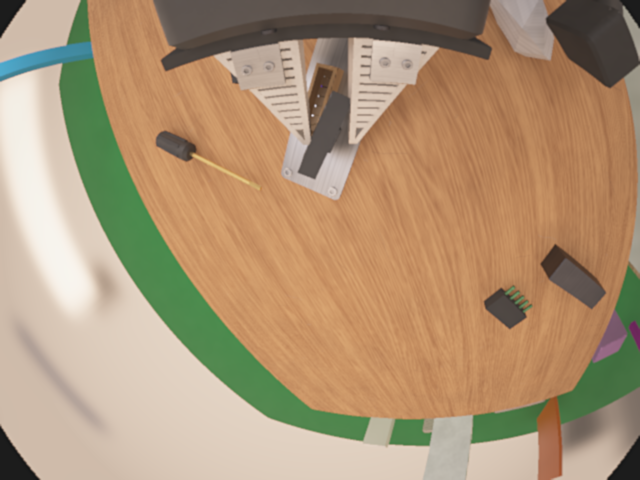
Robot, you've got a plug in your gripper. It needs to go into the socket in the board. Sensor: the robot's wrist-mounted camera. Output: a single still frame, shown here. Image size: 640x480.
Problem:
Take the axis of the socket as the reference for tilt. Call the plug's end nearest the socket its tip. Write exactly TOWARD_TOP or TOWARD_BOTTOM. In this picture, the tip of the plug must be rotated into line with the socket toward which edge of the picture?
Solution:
TOWARD_BOTTOM
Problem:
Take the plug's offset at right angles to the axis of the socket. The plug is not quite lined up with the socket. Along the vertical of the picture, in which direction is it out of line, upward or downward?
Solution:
Downward
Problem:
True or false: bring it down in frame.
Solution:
False
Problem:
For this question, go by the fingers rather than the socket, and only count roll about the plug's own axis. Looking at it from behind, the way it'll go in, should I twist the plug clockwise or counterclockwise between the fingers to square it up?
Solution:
counterclockwise
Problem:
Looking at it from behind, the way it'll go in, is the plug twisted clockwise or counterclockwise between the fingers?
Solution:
clockwise
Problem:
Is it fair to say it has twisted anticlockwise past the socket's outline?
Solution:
No
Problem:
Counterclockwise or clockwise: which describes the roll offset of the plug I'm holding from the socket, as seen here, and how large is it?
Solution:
Clockwise, 7°.
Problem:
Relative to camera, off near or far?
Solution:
Near
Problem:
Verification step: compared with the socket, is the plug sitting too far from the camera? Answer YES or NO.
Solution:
NO
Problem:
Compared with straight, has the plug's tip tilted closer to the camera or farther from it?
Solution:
Farther from the camera.
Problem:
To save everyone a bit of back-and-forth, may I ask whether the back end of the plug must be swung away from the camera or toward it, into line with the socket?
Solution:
Away
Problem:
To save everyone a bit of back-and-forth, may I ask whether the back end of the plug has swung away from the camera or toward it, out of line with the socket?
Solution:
Toward
